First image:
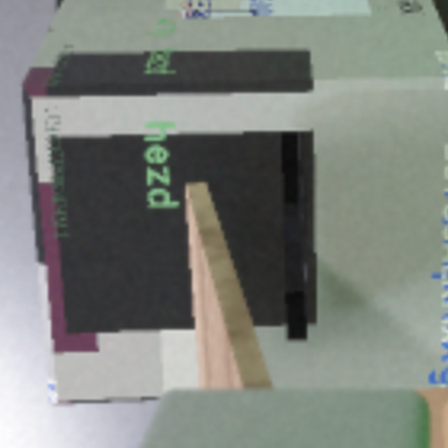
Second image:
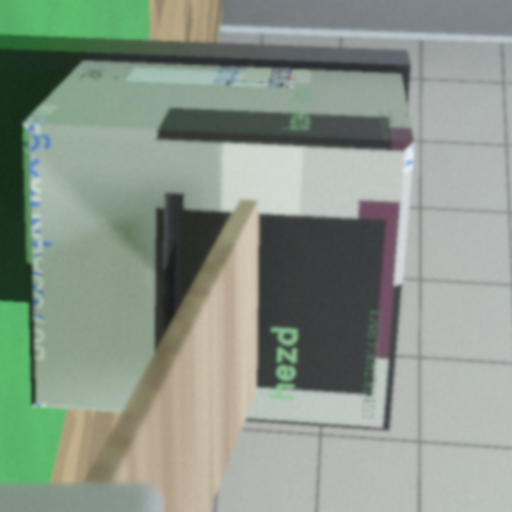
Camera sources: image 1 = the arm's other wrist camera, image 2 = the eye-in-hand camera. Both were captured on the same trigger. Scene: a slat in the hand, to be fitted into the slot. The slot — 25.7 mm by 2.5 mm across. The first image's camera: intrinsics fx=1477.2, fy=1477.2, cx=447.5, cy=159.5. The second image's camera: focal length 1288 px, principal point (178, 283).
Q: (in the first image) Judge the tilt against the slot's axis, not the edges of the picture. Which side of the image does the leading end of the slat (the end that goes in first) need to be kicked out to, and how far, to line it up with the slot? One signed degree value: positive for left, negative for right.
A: -7°

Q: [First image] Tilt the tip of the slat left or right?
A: Right

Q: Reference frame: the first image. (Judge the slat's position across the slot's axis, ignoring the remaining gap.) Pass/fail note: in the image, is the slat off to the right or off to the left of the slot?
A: Off to the left

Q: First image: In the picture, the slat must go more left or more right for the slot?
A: More right

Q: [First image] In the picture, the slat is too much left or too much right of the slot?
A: Too much left

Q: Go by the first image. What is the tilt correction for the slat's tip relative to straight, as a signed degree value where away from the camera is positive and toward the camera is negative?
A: -5°

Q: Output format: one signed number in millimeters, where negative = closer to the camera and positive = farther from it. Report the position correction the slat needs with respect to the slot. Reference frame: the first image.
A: -3.2
